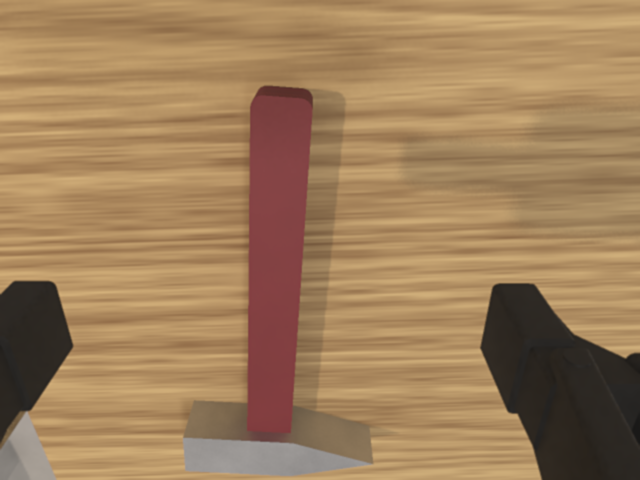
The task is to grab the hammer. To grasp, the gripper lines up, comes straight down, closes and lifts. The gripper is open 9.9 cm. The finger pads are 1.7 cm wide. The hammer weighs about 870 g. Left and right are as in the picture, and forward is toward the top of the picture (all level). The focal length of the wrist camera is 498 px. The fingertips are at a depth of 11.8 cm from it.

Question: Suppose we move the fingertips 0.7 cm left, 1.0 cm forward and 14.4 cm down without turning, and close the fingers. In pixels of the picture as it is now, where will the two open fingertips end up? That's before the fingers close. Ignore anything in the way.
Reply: (180, 118) and (385, 119)

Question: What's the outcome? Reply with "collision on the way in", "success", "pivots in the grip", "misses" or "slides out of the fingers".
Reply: pivots in the grip

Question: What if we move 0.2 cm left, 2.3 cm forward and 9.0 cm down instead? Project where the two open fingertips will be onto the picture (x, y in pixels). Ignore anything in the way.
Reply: (154, 121) and (418, 123)

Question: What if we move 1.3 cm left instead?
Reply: (13, 315) and (432, 317)

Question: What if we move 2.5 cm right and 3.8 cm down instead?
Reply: (204, 240) and (530, 242)

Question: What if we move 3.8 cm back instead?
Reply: (99, 428) and (463, 429)
